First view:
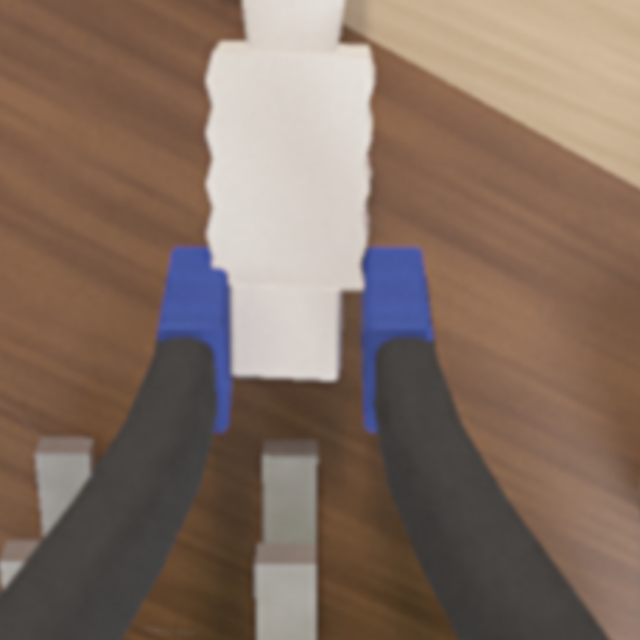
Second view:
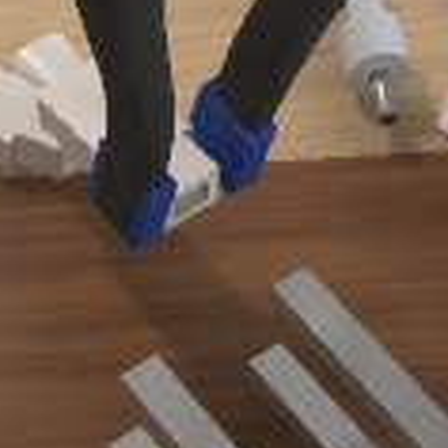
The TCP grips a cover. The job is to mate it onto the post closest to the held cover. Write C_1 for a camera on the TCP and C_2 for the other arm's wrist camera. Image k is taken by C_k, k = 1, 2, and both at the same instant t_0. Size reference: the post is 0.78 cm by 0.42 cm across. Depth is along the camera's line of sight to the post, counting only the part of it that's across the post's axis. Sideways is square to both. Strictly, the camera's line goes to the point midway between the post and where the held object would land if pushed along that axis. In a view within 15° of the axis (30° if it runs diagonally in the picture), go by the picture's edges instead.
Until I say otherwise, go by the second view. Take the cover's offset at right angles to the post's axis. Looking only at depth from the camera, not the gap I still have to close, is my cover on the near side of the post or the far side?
It's on the far side.
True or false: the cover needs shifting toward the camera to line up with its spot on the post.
True
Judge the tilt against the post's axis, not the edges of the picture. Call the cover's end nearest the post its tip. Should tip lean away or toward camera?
away
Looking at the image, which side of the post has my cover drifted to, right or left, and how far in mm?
Left, 2 mm
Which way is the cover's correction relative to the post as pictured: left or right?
Right
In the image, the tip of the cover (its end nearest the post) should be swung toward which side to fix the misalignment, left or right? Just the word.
left
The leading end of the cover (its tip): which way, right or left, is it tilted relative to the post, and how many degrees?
Right, 2.9°
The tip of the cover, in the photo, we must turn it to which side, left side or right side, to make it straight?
left
